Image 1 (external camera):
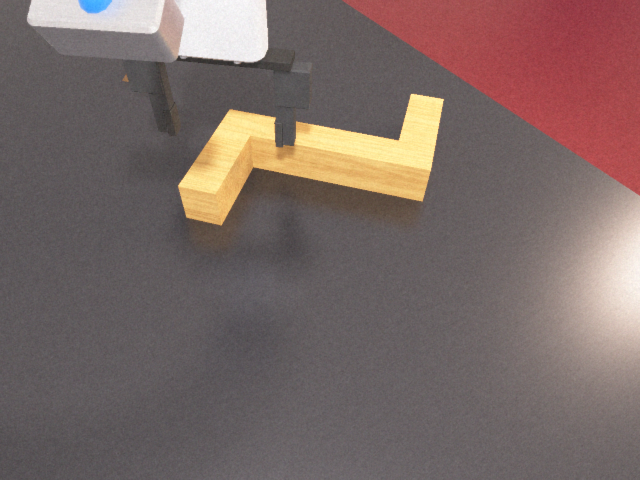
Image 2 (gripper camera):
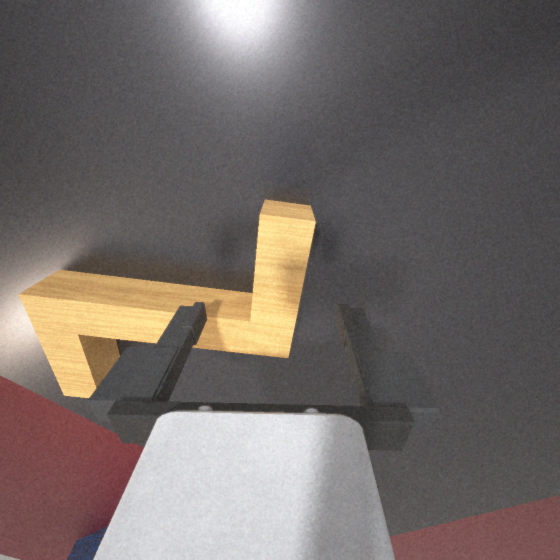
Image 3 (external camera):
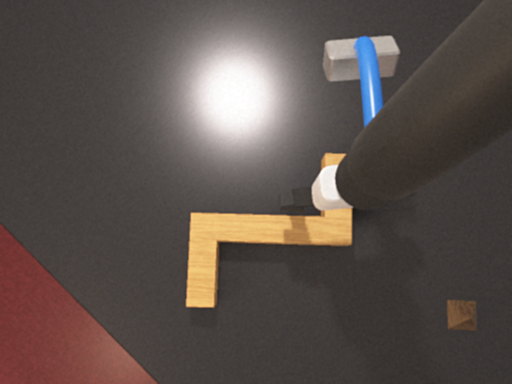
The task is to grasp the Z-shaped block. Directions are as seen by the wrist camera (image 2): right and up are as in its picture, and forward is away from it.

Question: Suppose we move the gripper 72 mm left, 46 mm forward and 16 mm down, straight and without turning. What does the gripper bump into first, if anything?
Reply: The Z-shaped block

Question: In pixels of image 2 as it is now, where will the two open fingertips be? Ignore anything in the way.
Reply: (127, 325) and (225, 327)

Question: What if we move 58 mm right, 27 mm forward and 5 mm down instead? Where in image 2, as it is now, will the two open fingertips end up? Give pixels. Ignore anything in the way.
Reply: (304, 314) and (415, 315)

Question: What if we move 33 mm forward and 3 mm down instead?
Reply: (219, 310) and (326, 311)
